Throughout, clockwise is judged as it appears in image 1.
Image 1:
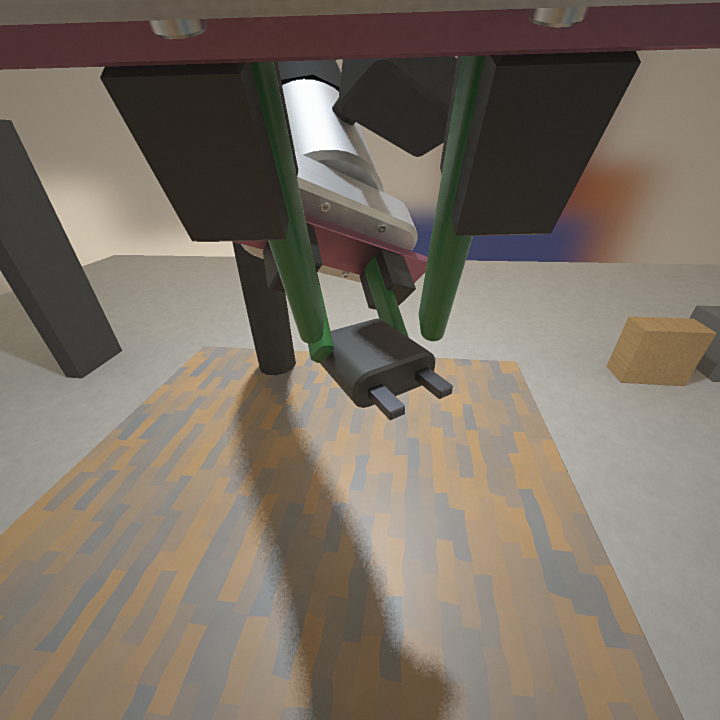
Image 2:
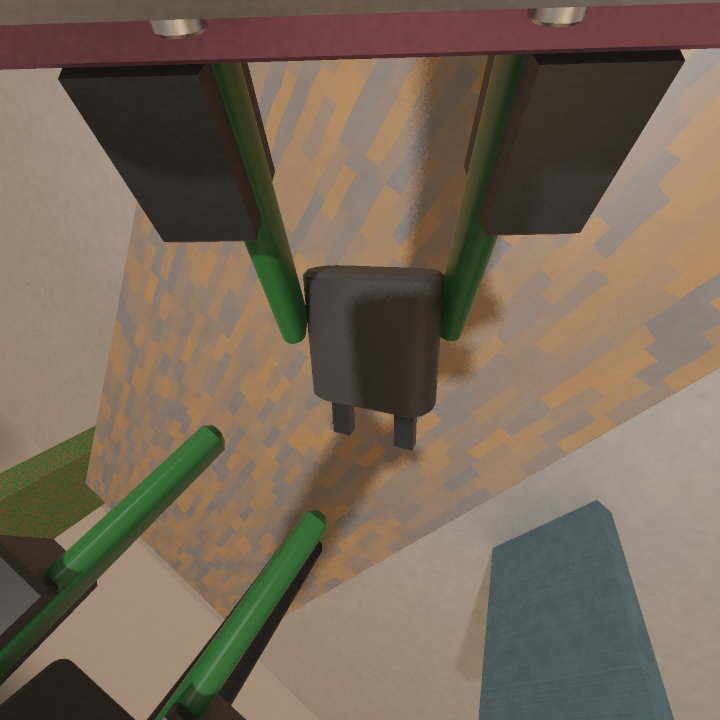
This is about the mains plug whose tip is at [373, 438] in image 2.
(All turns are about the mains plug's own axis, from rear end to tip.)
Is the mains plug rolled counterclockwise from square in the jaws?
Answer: Yes
